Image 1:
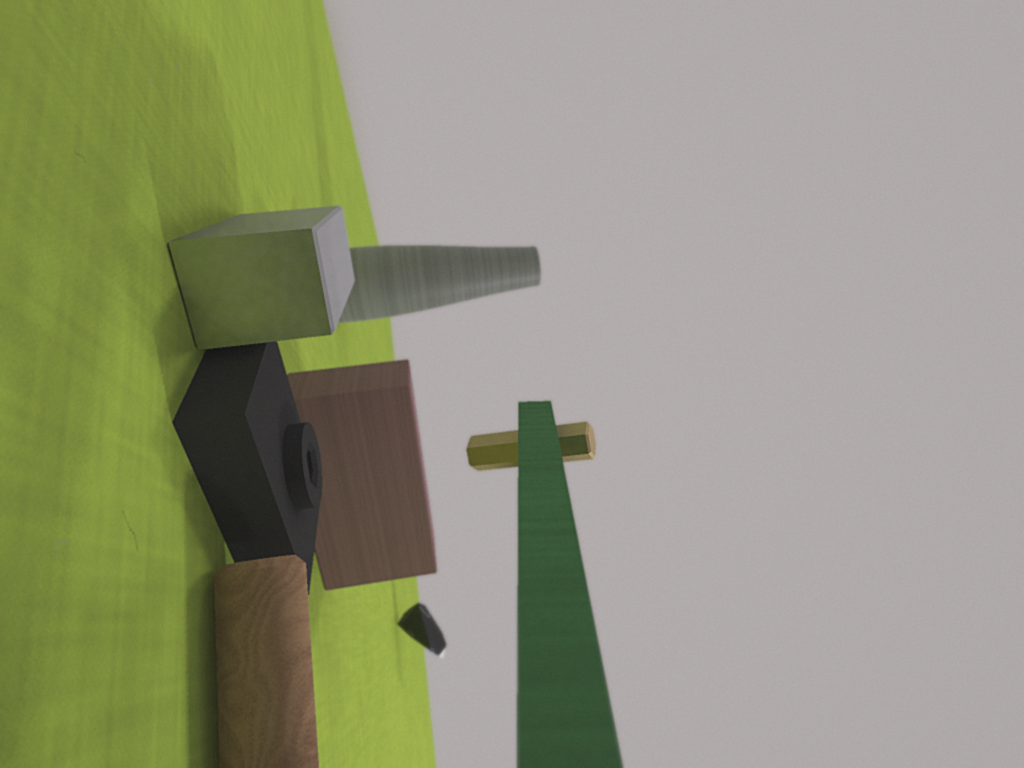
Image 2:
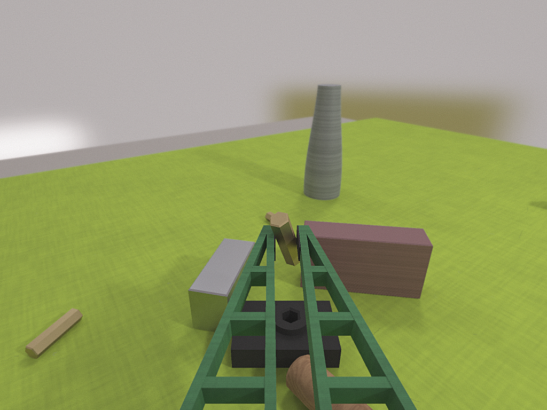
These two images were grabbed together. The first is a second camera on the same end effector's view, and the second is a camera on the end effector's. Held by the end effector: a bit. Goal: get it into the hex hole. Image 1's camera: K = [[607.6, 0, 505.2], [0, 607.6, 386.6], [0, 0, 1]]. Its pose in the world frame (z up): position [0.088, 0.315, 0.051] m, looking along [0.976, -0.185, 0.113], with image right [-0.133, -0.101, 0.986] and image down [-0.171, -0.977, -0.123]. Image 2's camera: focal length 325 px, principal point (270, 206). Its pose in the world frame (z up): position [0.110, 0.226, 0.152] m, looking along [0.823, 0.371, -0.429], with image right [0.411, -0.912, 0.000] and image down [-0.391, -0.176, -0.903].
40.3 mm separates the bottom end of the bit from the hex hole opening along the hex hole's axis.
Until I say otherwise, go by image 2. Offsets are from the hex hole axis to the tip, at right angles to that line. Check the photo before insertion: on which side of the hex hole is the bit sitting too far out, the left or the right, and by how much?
The right, 0.9 mm
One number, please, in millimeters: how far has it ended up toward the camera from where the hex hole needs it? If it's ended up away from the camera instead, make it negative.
+3.4 mm
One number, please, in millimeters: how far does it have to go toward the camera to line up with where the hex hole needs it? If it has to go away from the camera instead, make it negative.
-3.4 mm
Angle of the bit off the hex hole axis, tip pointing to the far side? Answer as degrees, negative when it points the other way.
+21.8
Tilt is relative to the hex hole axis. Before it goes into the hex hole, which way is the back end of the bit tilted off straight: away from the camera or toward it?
The back end is tilted 21.8° toward the camera.
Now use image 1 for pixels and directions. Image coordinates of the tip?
(472, 453)
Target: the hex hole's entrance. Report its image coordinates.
(312, 464)
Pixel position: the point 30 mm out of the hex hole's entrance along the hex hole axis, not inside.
(431, 448)
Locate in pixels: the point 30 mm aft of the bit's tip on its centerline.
(586, 440)
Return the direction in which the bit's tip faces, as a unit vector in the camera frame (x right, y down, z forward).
[-0.93, 0.14, 0.33]
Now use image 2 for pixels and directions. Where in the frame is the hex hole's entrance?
(290, 315)
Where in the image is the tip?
(294, 258)
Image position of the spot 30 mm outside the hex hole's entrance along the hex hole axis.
(291, 271)
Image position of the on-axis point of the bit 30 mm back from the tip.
(279, 220)
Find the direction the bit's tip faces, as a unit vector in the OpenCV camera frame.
[0.27, 0.67, 0.69]
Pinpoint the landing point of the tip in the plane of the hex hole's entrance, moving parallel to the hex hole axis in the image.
(291, 319)
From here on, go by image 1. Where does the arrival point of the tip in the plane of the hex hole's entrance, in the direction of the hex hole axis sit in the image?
(311, 475)
